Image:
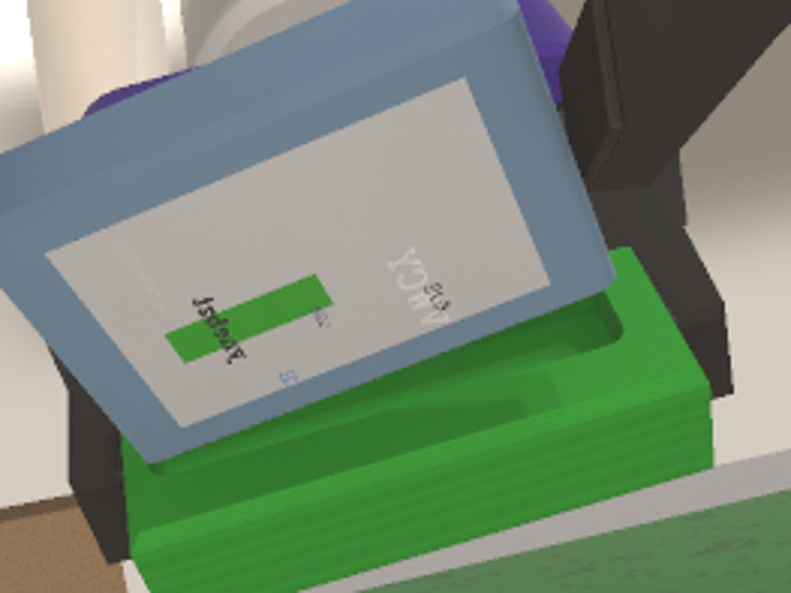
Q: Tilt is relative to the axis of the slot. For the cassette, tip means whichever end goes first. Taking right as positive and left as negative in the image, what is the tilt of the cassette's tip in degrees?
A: 11°
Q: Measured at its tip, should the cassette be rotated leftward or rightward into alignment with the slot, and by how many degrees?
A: Leftward, 11°
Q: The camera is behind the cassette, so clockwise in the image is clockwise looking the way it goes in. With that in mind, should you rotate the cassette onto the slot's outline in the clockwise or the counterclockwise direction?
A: Rotate it in the counterclockwise direction.
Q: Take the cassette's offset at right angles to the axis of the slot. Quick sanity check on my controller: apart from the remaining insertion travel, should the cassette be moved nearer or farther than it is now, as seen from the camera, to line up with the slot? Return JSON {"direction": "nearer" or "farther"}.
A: {"direction": "farther"}
